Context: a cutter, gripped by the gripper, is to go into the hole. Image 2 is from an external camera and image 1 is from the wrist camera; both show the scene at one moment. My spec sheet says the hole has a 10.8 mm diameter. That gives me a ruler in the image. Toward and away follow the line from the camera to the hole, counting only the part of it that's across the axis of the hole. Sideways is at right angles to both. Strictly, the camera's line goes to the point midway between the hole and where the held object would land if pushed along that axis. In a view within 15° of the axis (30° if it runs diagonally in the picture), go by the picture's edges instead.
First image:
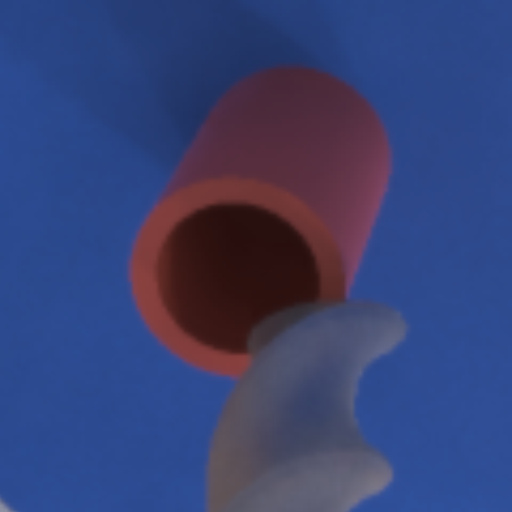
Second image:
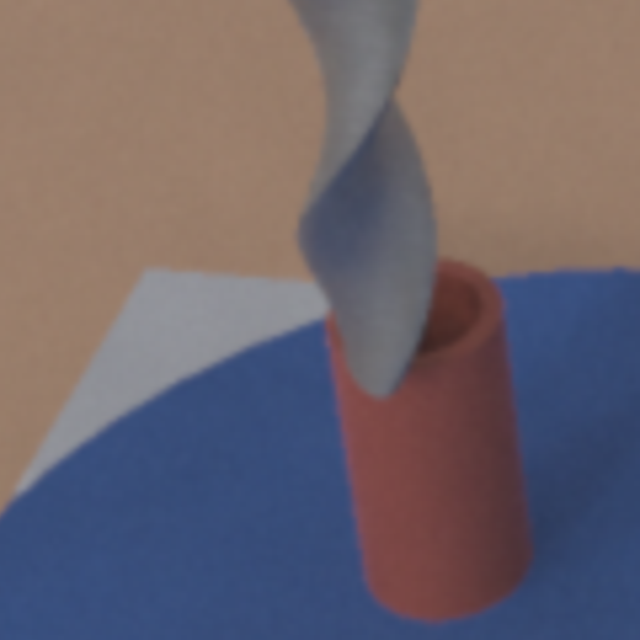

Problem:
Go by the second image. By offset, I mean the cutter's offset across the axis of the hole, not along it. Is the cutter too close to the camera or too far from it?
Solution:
Too close

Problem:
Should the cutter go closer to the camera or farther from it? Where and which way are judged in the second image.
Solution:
Farther

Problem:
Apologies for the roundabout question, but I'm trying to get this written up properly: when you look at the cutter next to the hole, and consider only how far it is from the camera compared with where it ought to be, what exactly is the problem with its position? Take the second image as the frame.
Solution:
It's too close to the camera

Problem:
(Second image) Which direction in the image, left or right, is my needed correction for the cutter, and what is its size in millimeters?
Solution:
Right, 4 mm

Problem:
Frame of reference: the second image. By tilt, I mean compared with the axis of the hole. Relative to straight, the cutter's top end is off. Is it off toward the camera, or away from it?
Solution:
toward

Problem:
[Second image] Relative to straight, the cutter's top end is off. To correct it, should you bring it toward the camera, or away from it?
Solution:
away

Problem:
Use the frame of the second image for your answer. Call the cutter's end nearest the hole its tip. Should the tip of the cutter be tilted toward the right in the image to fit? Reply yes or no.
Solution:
yes

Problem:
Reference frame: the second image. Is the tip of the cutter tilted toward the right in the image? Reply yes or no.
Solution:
no
